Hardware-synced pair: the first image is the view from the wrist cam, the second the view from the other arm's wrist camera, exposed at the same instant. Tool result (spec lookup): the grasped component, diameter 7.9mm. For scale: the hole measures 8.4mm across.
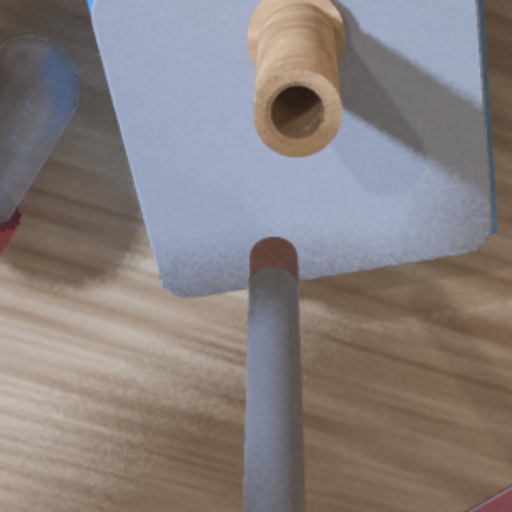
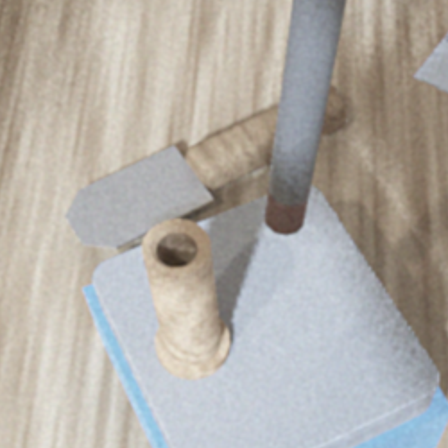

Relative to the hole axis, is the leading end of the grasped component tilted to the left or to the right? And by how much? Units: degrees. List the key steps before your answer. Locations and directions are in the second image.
Leading end at (283, 222)
50 mm back along its center line: (317, 11)
If it were straight, that would be at (287, 19)
The difference has a component of 31.2 px to the right
At about 6.8 px/mm, that's 31.2 / 6.8 = 4.6 mm
Its rear end leans asin(4.6 / 50) = 5° that way, so its leading end points to the left
So: 5° left
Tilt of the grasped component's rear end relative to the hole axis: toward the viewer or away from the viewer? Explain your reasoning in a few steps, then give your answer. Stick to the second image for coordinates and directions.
Leading end at (283, 222)
50 mm back along its center line: (317, 11)
If it were straight, that would be at (287, 19)
The difference has a component of 7.8 px away from the viewer
At about 4.89 px/mm, that's 7.8 / 4.89 = 1.6 mm
Its rear end leans asin(1.6 / 50) = 2° that way, so its leading end points toward the viewer
So: away
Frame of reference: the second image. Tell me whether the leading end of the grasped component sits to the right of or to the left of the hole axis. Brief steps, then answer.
Leading end at (283, 222), hole at (176, 247)
Gap along the axis ≈ 4.9 mm
Pushed straight in, it lands at (283, 236)
Its miss has a component of 107.8 px to the right
Scale that way ≈ 5.01 px/mm
Offset = 107.8 / 5.01 = 21.5 mm
So: right
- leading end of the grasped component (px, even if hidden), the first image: (273, 254)
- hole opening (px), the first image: (297, 114)
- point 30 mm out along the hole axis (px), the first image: (299, 191)
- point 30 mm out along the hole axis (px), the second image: (159, 146)
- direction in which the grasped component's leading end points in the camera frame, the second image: [-0.10, 0.50, 0.86]
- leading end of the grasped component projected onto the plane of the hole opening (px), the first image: (273, 241)
